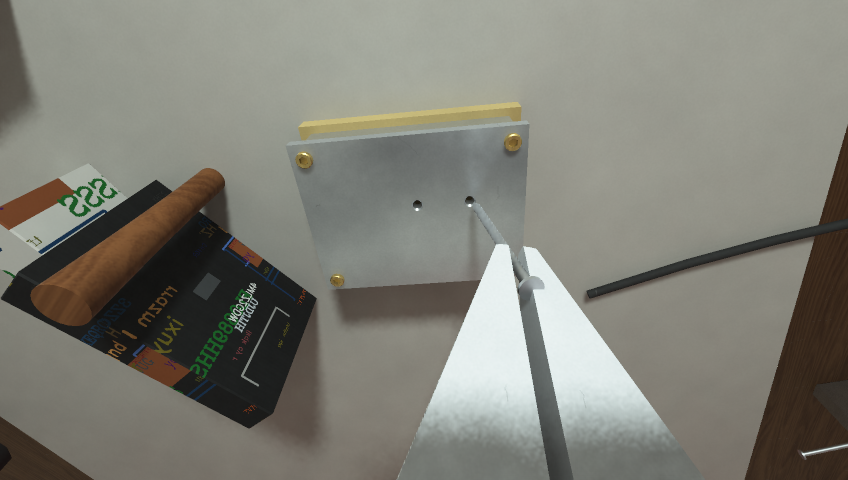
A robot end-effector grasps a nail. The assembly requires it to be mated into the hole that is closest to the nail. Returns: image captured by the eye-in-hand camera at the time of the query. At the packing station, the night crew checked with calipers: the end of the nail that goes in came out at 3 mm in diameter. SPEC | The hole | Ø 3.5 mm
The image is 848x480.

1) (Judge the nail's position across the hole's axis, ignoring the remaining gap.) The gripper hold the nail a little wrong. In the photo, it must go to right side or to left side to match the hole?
Left side
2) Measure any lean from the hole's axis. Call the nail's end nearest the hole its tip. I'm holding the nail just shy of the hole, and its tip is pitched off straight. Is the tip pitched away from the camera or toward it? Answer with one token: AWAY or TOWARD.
AWAY
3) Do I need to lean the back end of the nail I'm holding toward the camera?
No.
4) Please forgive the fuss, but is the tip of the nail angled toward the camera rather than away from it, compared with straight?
No
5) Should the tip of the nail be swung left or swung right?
It should be swung right.
